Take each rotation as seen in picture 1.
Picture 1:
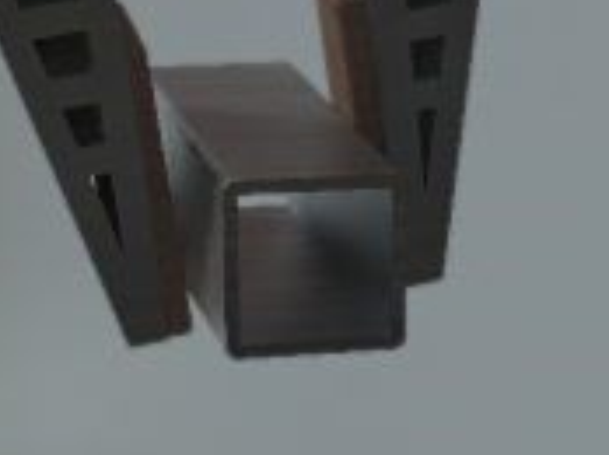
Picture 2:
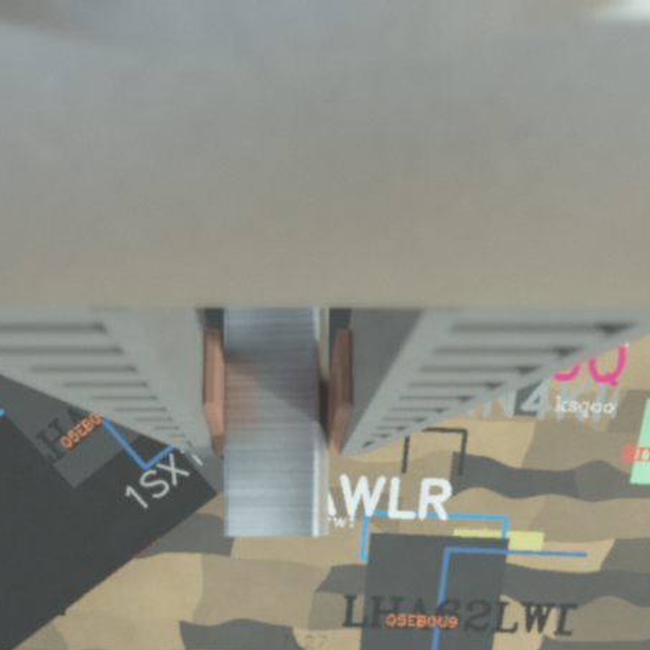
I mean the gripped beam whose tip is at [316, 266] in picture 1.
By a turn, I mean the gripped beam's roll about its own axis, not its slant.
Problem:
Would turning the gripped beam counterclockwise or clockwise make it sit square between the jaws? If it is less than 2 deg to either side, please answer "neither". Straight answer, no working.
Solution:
counterclockwise
